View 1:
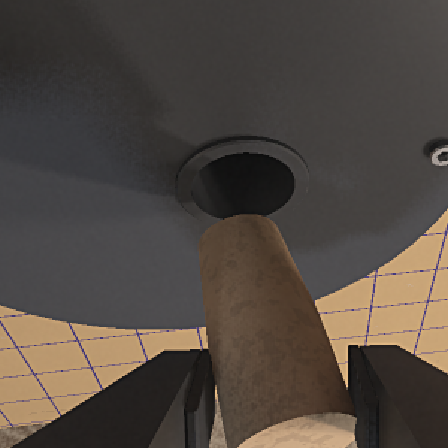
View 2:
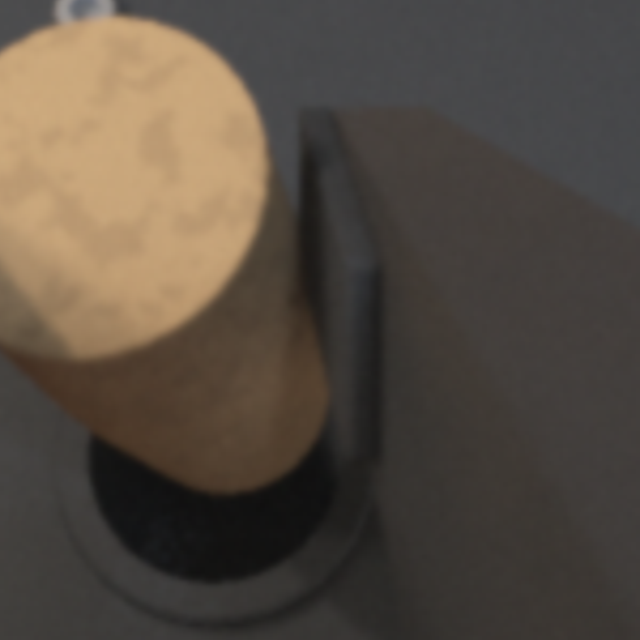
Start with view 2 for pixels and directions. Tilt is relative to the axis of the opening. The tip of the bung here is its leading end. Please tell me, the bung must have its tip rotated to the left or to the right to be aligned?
To the left.
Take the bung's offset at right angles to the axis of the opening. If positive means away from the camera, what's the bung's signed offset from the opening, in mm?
+0.8 mm
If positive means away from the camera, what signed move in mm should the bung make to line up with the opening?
-0.8 mm
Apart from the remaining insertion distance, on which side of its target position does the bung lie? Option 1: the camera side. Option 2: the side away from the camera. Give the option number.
2
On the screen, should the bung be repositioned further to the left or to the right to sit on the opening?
It should be repositioned further to the left.
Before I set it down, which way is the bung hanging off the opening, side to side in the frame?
Right
